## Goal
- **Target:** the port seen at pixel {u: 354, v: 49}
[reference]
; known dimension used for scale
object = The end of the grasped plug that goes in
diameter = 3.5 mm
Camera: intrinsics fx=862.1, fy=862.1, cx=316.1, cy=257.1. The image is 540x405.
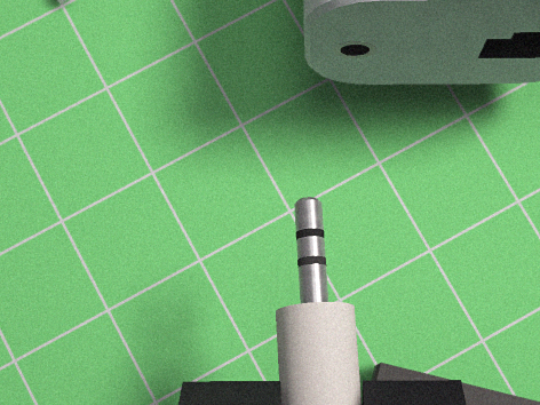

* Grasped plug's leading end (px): x=307, y=199
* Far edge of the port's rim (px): x=354, y=55
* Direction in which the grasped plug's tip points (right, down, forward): [-0.06, -0.97, 0.23]
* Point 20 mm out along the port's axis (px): x=356, y=187
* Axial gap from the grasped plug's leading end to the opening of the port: 24.0 mm
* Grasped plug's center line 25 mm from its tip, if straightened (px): x=308, y=401
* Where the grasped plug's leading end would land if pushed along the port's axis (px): x=307, y=19
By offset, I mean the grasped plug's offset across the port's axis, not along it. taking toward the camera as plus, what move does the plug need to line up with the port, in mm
-10.2 mm
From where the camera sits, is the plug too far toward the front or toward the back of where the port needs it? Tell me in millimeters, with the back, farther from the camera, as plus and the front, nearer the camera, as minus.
-10.2 mm
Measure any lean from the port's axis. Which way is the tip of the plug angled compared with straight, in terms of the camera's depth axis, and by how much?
Away from the camera, 4°
